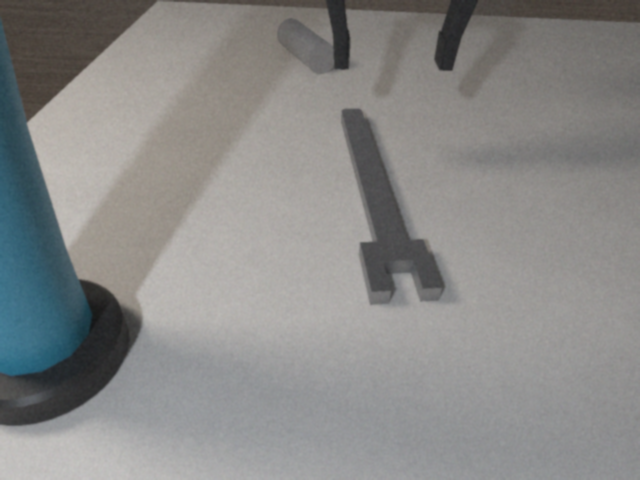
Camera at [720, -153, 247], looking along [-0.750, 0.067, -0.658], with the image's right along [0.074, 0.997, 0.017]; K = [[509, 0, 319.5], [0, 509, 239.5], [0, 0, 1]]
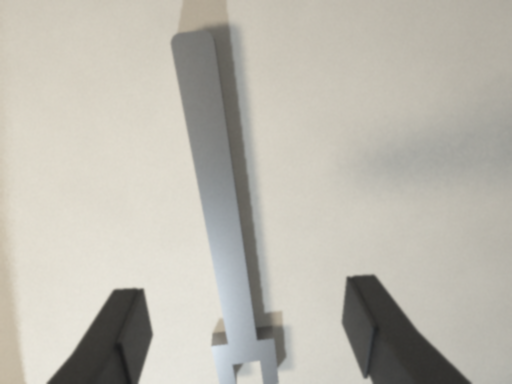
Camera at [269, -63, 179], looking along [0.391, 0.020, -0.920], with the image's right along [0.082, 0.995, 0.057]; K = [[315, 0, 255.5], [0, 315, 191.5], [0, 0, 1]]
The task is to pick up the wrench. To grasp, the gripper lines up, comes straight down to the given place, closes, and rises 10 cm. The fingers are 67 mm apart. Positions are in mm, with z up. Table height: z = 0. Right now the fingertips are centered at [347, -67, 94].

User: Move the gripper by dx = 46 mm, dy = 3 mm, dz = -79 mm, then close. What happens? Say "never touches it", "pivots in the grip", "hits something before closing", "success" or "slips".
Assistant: never touches it

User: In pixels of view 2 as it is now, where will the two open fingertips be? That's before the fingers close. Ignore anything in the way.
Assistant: [201, 274] and [307, 268]

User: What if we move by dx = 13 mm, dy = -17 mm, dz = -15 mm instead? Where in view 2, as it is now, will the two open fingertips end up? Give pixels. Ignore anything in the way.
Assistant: [124, 313] and [290, 303]

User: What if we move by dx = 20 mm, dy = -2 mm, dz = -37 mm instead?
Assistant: [172, 286] and [313, 278]

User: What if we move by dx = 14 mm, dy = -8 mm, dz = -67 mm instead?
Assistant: [170, 244] and [291, 238]
